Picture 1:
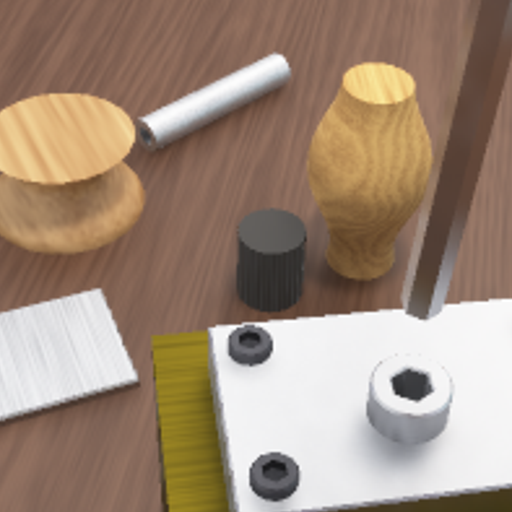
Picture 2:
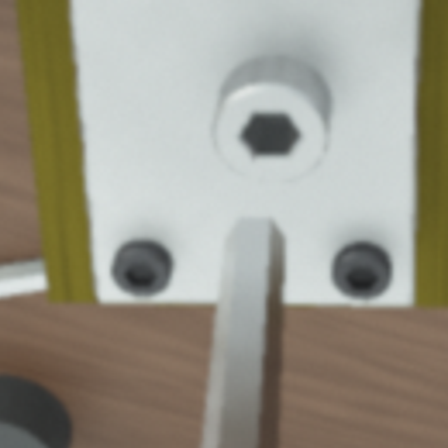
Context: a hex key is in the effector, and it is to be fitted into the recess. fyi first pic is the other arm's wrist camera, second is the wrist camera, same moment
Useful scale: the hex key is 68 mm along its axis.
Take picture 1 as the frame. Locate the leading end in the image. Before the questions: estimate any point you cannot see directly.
[420, 306]
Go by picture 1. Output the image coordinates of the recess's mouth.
[412, 383]
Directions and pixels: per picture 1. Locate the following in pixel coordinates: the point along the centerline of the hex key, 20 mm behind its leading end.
[450, 191]
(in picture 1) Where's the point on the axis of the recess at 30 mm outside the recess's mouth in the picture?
[440, 217]
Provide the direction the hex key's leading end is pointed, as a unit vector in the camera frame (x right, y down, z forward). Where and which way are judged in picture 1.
[-0.12, 0.71, 0.70]
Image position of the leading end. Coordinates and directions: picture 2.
[255, 237]
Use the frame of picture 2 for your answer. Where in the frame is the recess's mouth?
[270, 136]
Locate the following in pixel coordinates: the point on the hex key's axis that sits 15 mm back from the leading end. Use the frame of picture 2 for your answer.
[247, 350]
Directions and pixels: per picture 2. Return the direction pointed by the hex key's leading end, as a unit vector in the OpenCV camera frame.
[-0.06, -0.37, 0.93]
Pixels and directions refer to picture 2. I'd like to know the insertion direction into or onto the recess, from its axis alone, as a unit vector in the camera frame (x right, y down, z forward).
[0.00, -0.41, 0.91]
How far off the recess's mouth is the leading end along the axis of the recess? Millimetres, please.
14.9 mm
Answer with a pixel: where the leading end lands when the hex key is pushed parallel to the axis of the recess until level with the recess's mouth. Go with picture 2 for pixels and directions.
[270, 141]
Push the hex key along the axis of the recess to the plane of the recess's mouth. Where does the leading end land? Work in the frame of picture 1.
[408, 383]
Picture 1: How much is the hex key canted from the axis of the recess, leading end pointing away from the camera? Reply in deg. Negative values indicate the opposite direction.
2.1
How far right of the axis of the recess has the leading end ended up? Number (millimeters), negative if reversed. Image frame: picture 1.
-0.5
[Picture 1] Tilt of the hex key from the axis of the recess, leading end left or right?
left
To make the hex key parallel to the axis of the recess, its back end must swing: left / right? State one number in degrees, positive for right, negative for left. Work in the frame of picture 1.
-3.3
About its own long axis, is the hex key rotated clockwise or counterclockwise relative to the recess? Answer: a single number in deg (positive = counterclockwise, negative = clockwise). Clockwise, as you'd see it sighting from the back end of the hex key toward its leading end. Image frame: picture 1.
0.0
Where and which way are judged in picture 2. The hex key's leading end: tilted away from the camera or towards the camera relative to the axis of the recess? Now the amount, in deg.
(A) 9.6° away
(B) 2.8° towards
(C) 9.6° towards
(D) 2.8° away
D
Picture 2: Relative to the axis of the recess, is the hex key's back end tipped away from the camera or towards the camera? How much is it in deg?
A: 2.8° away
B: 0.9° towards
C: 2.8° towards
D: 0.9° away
C
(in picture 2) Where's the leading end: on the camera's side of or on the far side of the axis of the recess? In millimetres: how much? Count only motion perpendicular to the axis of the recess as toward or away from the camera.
far side, 0.6 mm
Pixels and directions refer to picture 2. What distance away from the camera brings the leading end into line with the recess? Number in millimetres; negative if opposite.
-0.6
